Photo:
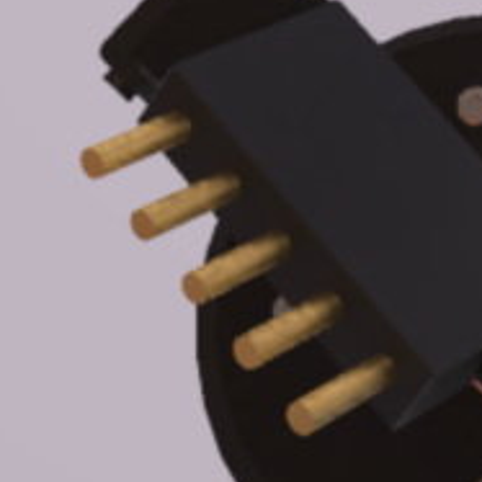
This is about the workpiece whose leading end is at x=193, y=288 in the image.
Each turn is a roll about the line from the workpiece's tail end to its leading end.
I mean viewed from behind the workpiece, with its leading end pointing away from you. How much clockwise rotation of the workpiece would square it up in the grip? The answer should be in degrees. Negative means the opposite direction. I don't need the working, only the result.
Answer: 10.1
